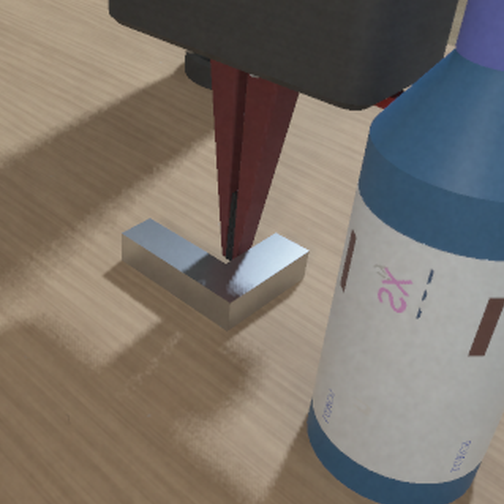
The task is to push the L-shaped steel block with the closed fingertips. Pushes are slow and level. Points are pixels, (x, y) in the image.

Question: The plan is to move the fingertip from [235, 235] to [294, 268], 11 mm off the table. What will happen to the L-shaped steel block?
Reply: It slides, and turns clockwise by about 30° (seen from above).

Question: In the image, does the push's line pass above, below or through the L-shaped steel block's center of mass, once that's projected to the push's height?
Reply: Above it

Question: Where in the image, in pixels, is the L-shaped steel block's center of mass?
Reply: [213, 271]
